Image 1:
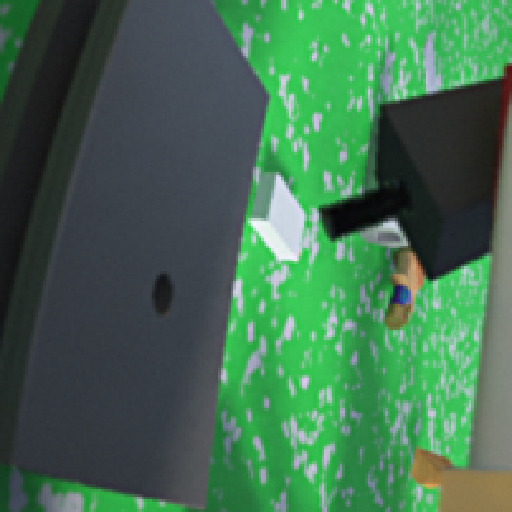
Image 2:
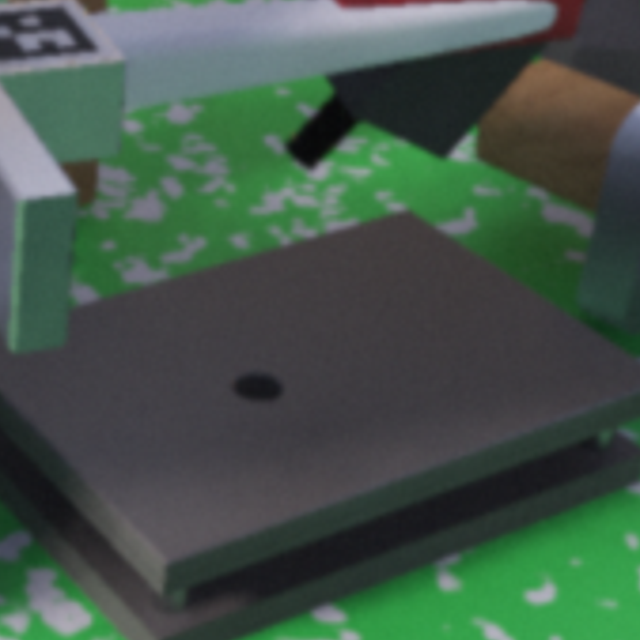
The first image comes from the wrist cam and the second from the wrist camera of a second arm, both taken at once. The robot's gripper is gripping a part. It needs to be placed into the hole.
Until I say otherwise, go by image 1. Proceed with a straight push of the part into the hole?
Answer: Not yet. Swing the part's back end 22.0 deg toward the bottom of the picture and 28.8 deg toward the viewer, pivoting on its leading end. Move the part 12.4 mm toward the bottom of the picture and 5.5 mm away from the viewer. Then guide it straight in.
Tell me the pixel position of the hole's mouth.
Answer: [164, 294]
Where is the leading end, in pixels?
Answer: [325, 224]
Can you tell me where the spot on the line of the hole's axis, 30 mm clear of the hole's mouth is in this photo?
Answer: [333, 307]
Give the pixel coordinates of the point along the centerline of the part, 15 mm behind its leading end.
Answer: [415, 192]
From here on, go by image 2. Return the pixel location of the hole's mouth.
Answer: [257, 386]
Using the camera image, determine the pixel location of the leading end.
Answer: [298, 157]
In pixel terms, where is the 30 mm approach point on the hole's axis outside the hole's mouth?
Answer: [280, 203]
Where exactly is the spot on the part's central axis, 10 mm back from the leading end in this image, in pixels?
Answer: [348, 105]
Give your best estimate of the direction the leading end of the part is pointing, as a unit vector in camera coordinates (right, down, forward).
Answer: [-0.59, 0.65, 0.48]
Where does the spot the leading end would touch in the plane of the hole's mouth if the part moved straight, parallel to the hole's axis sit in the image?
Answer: [275, 337]
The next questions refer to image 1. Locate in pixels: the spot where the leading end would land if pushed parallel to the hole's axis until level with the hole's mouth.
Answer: [150, 217]
